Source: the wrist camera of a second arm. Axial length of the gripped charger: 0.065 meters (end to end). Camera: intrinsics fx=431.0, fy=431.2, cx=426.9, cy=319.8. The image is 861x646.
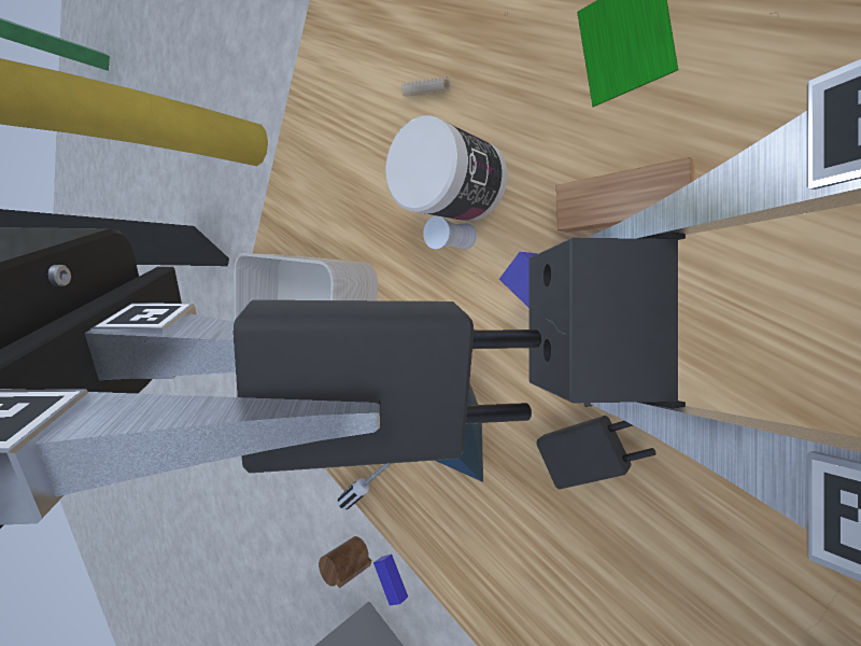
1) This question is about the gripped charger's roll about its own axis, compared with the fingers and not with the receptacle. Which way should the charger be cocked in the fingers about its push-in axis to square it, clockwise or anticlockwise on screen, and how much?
clockwise, 7.0°
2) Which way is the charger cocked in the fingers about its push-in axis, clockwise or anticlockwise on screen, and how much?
anticlockwise, 7.0°
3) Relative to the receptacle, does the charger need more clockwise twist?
No.
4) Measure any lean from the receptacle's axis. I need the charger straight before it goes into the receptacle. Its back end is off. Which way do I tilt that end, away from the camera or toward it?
Away from the camera.
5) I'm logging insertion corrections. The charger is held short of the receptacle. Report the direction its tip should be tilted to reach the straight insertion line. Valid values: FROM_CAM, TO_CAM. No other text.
TO_CAM
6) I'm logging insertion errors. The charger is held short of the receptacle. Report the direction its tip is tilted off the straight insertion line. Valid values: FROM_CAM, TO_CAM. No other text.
FROM_CAM
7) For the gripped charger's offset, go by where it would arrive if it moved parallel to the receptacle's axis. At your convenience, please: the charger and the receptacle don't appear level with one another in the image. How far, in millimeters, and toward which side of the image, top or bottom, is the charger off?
Toward the bottom, 15.6 mm
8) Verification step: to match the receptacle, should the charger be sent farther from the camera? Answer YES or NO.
YES
